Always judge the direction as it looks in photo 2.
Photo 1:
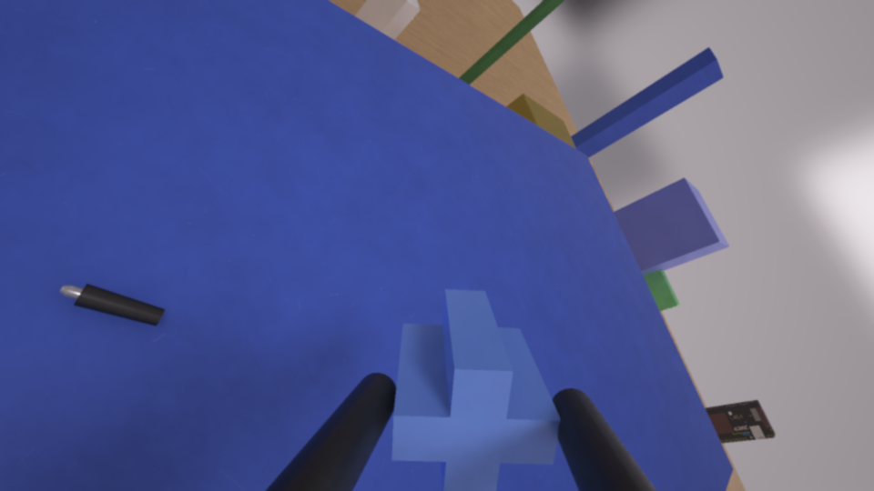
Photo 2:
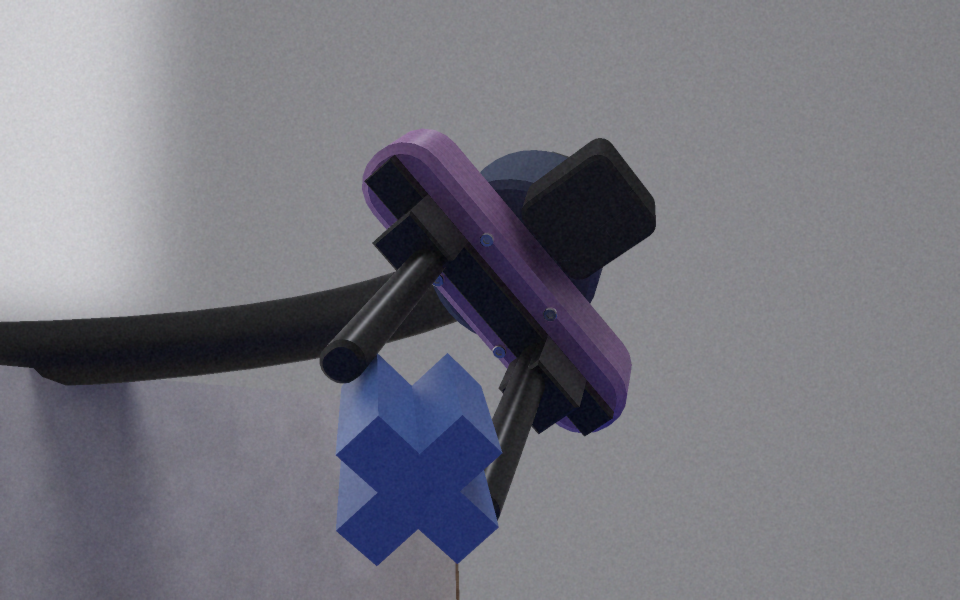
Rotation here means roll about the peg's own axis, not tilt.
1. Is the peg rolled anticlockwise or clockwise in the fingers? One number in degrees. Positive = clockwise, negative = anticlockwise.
-3

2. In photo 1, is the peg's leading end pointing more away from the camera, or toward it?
Away

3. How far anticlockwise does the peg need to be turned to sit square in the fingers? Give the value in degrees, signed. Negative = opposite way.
-3

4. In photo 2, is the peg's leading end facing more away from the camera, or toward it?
Toward
